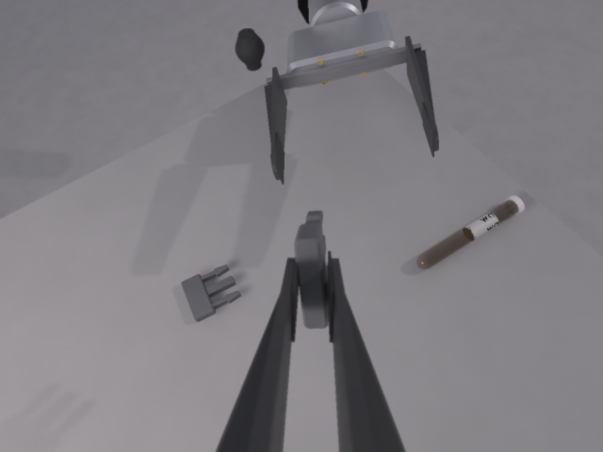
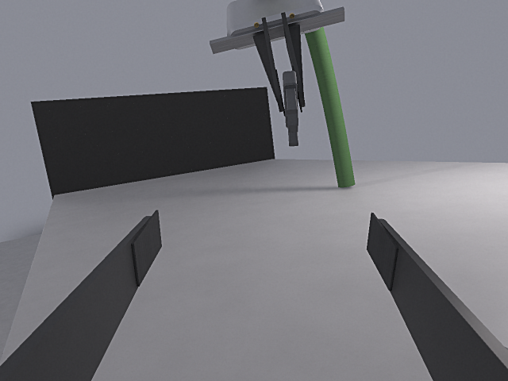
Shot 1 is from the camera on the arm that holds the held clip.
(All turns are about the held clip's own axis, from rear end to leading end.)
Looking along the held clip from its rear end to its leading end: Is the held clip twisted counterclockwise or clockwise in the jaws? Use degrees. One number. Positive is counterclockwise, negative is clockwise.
6

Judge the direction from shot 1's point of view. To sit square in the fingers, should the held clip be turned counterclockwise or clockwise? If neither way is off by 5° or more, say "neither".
clockwise

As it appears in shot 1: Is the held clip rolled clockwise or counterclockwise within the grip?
counterclockwise

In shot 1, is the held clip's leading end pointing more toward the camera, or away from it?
away
